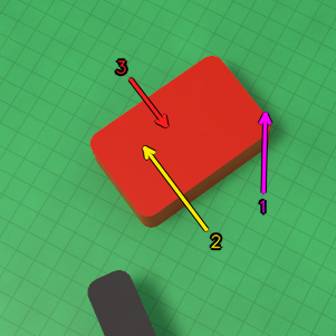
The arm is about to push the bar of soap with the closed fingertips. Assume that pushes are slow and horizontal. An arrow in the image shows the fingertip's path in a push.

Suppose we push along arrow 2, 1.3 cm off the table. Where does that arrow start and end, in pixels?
From [206, 229] to [144, 148]

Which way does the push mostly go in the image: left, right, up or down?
up

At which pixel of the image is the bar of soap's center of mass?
[181, 141]

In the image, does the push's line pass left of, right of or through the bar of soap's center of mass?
Left of it

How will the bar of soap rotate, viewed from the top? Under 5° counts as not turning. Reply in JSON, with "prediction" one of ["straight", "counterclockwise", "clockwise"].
{"prediction": "clockwise"}
